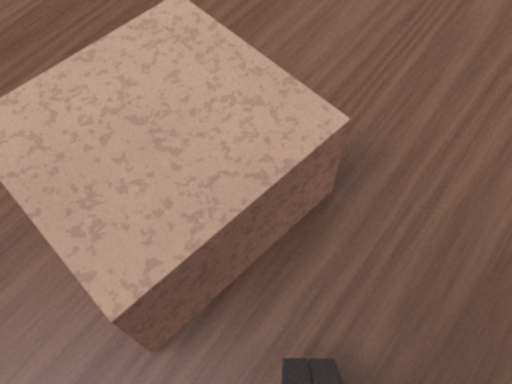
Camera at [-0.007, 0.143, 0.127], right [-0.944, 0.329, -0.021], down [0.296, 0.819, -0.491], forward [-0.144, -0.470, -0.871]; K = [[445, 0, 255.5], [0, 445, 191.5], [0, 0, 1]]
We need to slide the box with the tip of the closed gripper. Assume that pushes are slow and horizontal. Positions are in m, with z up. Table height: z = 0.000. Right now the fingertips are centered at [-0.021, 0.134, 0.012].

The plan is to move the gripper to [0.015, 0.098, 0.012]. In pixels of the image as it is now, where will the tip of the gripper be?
[131, 289]

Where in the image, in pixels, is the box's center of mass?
[166, 161]

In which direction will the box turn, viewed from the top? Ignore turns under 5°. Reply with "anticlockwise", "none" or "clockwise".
clockwise
